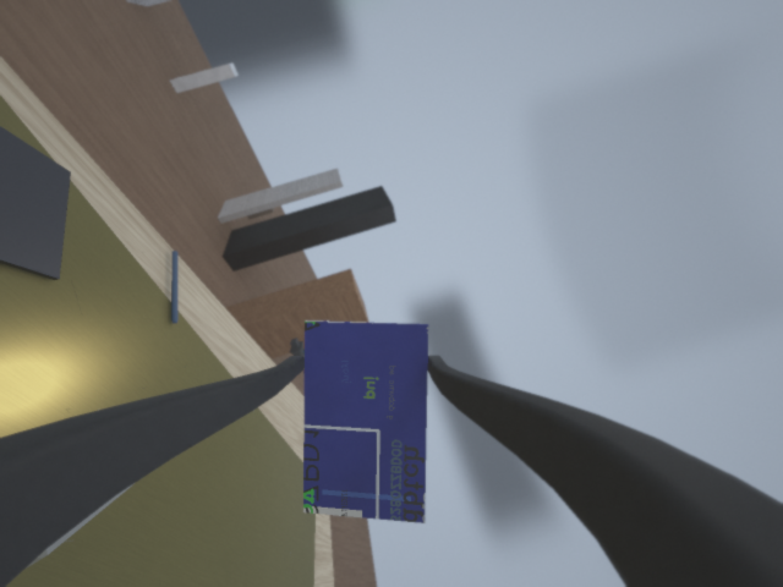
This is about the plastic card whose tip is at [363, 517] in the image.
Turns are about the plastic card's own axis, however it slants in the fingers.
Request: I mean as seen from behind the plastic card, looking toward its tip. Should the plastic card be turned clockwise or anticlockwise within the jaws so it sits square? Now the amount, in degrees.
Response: 6 degrees anticlockwise

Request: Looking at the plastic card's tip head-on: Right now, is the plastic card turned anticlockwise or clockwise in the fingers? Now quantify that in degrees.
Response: 6 degrees anticlockwise

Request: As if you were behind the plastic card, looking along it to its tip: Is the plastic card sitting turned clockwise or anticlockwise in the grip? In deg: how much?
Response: 6 degrees clockwise
